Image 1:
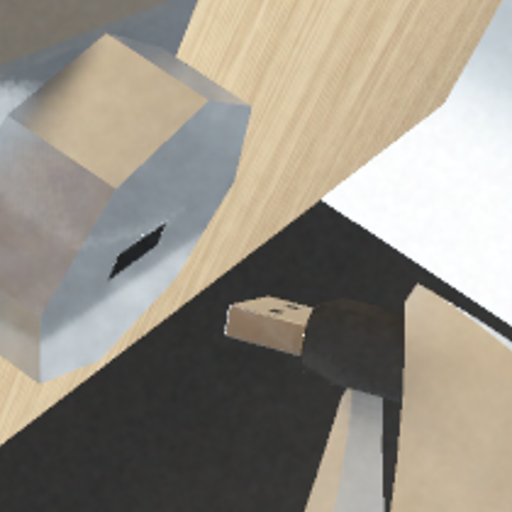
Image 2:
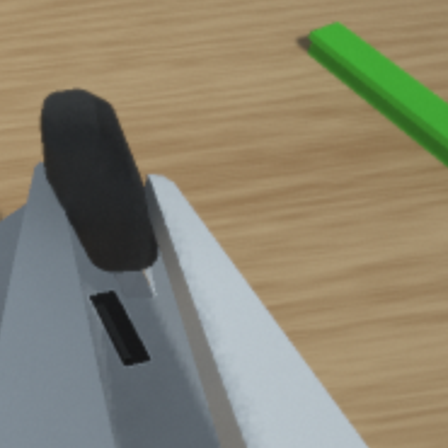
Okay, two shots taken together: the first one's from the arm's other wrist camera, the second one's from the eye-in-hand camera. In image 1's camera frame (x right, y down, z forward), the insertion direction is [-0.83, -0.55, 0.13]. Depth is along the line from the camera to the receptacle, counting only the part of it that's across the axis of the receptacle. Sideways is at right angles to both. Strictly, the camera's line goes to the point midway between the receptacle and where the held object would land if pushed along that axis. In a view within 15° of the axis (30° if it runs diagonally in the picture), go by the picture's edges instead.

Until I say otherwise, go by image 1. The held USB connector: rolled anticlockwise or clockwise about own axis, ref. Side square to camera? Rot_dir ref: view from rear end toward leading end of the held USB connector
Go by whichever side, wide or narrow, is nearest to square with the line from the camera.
anticlockwise
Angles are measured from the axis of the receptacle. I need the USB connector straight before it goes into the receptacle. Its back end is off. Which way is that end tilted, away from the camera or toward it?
Toward the camera.
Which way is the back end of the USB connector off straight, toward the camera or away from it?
Toward the camera, by 16°.
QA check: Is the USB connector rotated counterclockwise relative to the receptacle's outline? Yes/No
No
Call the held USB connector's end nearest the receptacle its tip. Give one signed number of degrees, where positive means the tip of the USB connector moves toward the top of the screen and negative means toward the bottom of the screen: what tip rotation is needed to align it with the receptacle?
18
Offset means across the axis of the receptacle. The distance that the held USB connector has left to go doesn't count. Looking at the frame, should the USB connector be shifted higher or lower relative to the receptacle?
Lower
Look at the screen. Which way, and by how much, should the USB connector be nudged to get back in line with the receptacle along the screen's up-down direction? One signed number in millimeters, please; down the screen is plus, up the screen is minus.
+1.0 mm
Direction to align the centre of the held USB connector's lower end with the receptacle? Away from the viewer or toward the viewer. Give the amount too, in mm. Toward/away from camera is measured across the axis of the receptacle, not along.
1.2 mm toward
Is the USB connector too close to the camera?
No.
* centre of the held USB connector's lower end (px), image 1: (246, 315)
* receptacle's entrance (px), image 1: (138, 249)
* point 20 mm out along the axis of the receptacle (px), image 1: (251, 327)
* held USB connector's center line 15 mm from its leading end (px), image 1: (341, 340)
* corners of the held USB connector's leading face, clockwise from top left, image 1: (228, 304), (267, 295), (262, 325), (223, 336)
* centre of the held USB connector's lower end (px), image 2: (134, 260)
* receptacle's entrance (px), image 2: (119, 327)
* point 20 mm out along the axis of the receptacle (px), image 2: (141, 262)
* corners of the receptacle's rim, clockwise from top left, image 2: (88, 295), (114, 290), (152, 361), (123, 367)
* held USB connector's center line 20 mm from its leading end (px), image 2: (107, 202)
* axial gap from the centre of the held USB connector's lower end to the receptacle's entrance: 18.1 mm
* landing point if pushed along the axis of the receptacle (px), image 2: (114, 318)
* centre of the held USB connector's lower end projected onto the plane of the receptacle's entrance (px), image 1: (144, 245)
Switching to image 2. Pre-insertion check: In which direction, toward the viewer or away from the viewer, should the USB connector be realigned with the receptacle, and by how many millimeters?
Toward the viewer, 1.1 mm
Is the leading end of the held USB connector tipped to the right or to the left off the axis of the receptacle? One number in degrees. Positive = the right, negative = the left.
16
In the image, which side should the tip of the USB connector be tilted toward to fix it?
Left
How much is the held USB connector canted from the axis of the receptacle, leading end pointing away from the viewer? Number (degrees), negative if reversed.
17
